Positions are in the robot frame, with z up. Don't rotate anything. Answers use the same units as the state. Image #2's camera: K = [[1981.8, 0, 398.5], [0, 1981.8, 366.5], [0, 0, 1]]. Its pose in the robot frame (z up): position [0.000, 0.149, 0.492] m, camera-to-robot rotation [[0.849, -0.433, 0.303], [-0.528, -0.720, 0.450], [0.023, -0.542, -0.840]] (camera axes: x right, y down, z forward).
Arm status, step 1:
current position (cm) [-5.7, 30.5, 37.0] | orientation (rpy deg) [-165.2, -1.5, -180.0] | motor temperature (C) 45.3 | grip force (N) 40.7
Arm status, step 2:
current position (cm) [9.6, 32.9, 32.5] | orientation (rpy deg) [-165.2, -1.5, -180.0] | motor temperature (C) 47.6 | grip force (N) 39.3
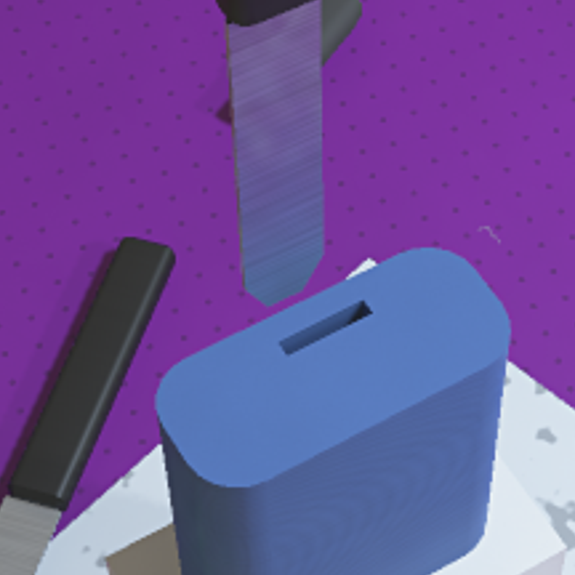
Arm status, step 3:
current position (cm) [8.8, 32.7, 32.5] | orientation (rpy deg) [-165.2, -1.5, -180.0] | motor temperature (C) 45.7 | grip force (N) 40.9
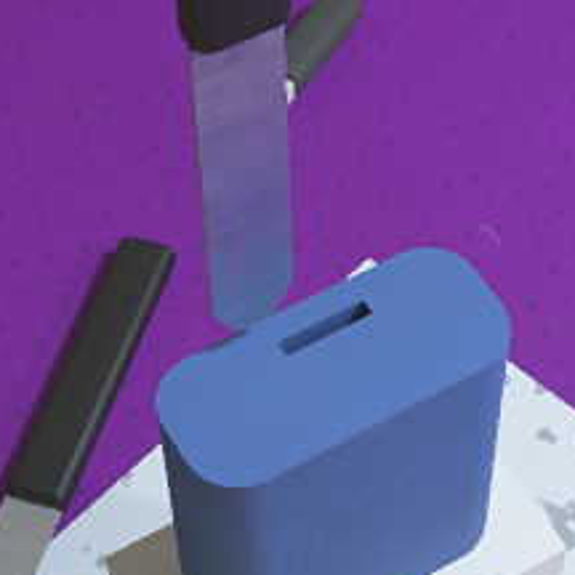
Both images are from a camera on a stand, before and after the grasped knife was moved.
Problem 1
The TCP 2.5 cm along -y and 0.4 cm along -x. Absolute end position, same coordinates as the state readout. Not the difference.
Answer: [8.4, 30.2, 32.5]
